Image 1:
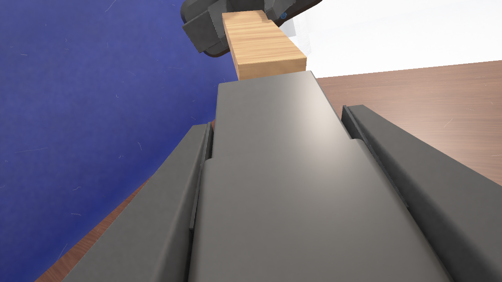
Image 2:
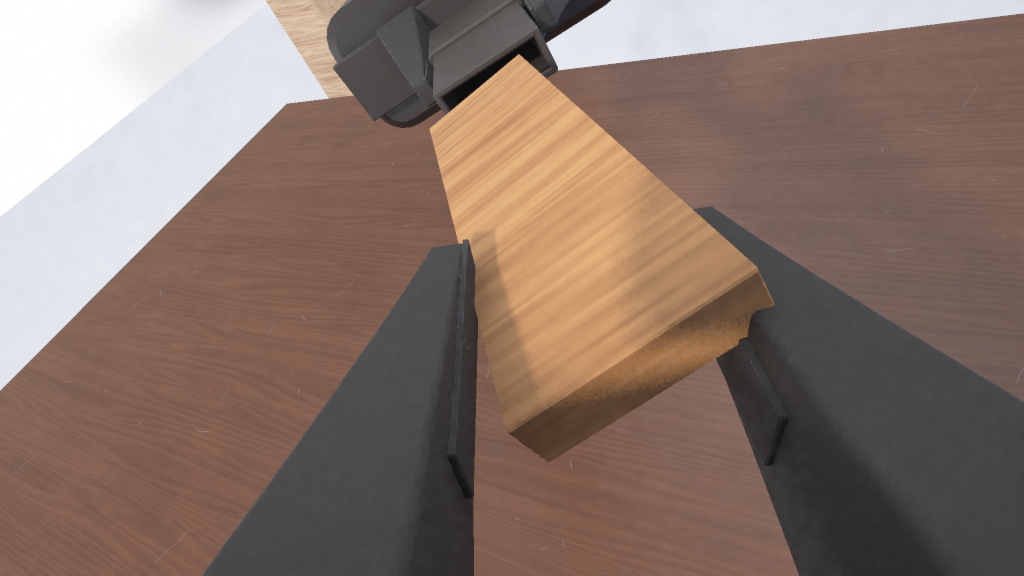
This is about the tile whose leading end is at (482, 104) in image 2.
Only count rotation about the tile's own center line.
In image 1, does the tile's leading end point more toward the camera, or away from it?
toward
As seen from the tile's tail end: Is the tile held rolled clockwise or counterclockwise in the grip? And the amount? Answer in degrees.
counterclockwise, 26°
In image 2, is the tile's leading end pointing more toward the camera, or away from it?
away
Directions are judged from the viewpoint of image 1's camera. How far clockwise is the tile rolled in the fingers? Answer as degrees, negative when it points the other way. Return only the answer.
+26
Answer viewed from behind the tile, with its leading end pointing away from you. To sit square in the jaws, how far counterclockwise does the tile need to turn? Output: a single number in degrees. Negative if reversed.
-26
